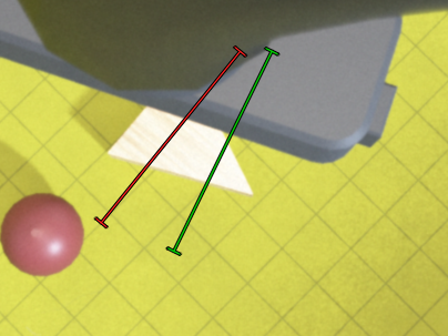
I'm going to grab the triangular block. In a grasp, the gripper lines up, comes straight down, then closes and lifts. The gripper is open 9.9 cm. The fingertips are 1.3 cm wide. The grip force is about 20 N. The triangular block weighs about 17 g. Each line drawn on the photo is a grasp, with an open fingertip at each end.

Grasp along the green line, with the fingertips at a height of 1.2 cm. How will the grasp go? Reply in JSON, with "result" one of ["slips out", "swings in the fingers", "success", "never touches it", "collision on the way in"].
{"result": "success"}
